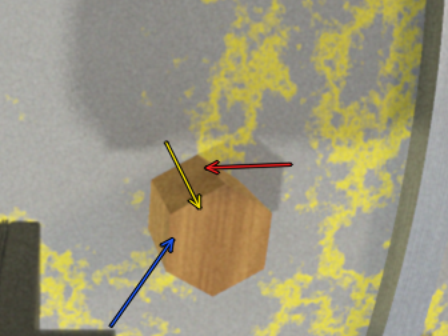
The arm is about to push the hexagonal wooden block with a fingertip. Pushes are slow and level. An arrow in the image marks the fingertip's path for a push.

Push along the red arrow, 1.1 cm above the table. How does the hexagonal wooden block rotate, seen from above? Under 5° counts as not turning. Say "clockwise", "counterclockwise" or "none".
counterclockwise
